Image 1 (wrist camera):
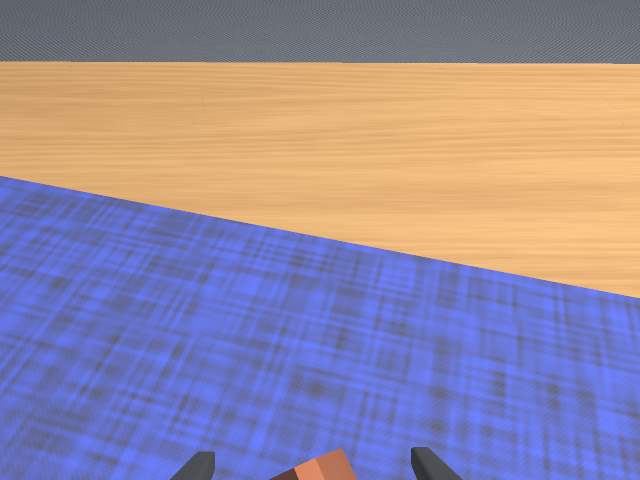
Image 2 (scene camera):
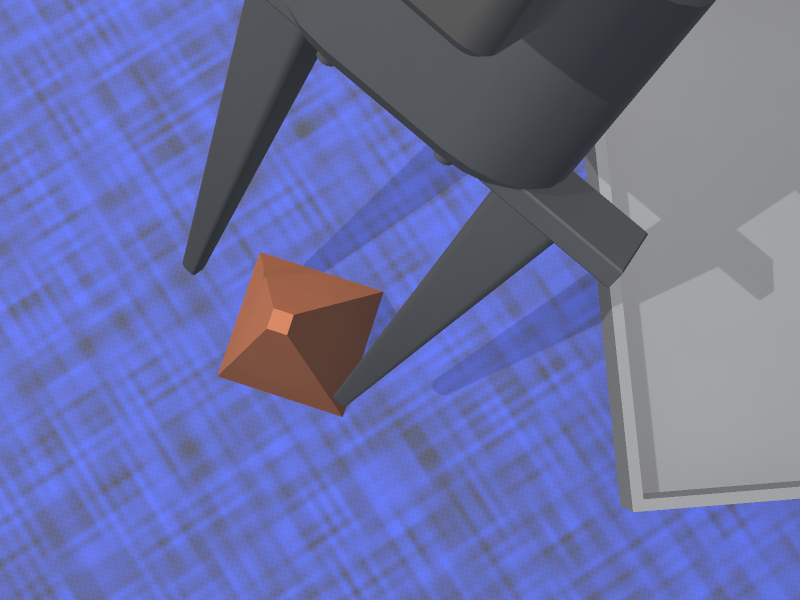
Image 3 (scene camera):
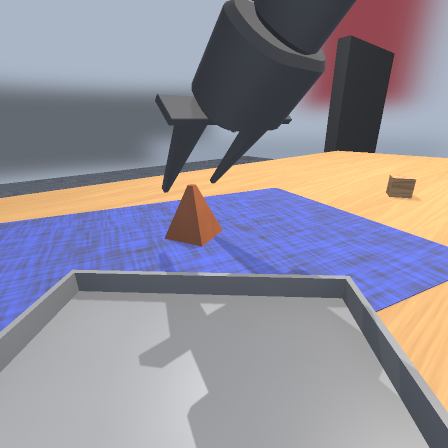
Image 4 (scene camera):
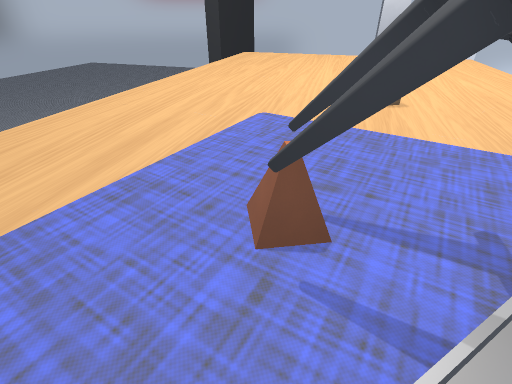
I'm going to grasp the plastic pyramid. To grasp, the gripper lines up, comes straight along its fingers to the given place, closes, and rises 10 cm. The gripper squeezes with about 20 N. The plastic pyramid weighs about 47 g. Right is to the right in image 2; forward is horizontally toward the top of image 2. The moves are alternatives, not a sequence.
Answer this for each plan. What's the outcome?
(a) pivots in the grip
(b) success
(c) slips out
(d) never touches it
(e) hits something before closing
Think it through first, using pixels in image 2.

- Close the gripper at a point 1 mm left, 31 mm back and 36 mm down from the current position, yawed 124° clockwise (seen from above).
Open fingertips: (199, 451) and (360, 408)
Their height above the table: 19 mm
Way in: clear.
Between the pads: nothing. They close 7 mm short of it.
Answer: d

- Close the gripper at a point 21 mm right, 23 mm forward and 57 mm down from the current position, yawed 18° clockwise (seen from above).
Open fingertips: (307, 216) and (386, 346)
Their height above the table: -2 mm
Way in: a finger hits the table at (402, 347).
Answer: e
